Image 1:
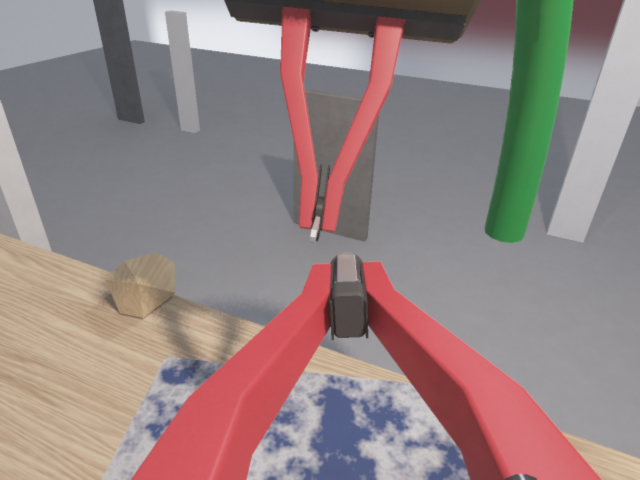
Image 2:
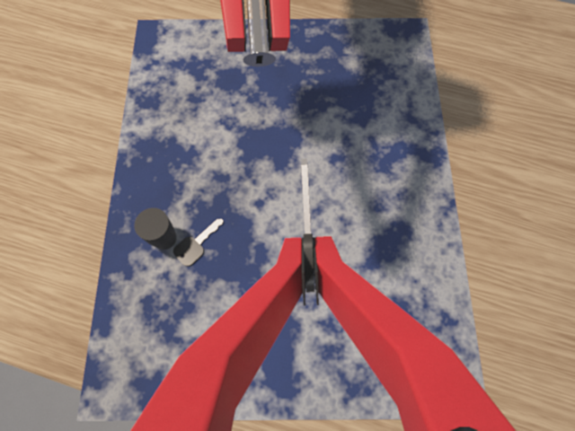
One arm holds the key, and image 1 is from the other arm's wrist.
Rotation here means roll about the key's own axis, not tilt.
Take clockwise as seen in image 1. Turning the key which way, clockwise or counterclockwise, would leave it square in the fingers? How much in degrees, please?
counterclockwise, 1.5 degrees
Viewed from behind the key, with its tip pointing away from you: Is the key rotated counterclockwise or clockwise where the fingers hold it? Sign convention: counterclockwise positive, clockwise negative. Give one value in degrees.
1.5
